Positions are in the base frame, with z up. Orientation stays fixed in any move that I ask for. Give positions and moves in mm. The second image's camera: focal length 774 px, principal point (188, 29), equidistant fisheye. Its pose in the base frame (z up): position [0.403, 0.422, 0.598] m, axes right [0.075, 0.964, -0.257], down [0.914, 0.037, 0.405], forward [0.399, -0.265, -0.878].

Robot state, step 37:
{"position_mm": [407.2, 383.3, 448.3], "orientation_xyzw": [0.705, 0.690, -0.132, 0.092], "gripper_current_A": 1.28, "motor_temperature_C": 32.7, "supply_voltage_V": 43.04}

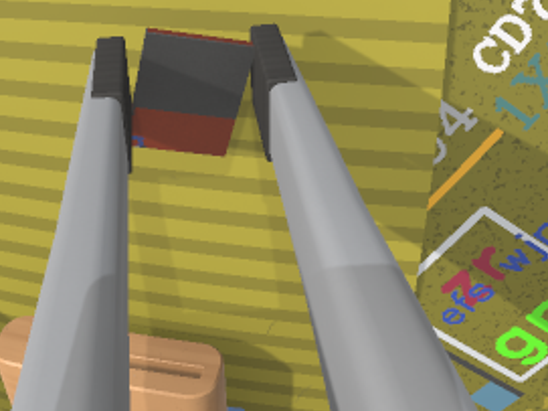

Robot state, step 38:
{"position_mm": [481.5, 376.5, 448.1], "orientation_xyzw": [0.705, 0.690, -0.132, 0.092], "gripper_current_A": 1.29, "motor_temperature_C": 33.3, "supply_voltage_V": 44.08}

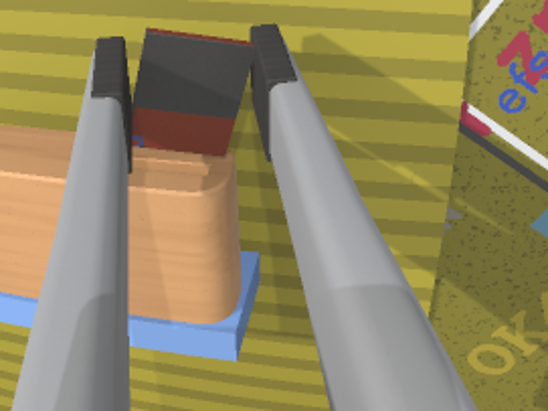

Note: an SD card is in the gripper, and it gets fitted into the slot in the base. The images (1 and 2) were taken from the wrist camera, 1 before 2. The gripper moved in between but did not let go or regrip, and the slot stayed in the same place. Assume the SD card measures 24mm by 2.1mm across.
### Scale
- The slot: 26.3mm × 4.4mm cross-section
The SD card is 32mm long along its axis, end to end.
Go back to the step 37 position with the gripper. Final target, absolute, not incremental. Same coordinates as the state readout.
[407.2, 383.3, 448.3]
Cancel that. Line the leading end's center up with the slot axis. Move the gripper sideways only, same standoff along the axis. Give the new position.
[481.5, 371.5, 449.0]
